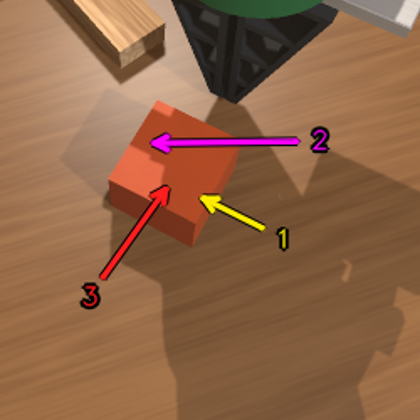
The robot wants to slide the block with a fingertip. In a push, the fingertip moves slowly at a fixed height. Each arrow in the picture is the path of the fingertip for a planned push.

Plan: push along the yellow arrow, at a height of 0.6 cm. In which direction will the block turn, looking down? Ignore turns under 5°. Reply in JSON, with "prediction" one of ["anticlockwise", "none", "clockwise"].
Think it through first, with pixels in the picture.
The push goes from (262, 228) to (203, 198).
In the picture, it goes mostly left.
The center of mass is at (174, 174). Projected to the push's height, it's at (174, 183).
The push's line passes through the center of mass.
Pushing left, through the center of mass, slides it with almost no turn.
Answer: {"prediction": "none"}
